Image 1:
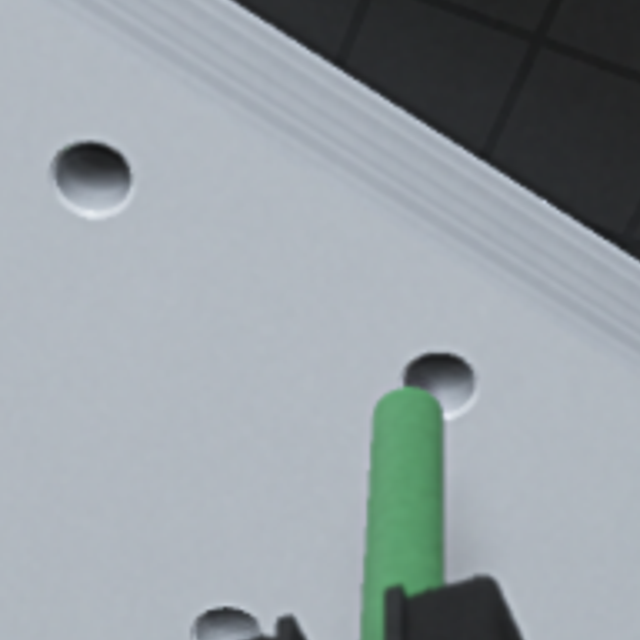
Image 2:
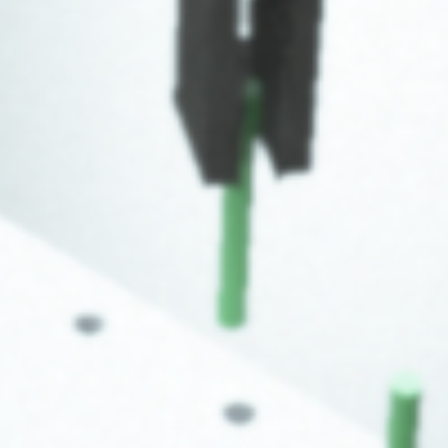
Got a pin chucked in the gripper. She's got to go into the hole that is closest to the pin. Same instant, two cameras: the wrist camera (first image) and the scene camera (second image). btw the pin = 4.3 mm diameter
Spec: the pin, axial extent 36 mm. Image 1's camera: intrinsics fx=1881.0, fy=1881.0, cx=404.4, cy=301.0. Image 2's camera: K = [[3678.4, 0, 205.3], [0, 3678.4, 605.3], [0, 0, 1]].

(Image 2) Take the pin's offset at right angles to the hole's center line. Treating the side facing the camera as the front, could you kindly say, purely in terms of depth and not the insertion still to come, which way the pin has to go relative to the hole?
Toward the front

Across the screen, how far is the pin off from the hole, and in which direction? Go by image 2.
1.4 mm to the left

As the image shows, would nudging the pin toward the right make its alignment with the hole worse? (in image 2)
No

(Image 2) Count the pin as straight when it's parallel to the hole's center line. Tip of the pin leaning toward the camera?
Yes

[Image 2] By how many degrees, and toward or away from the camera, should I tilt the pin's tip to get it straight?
3.5 degrees, away from the camera.
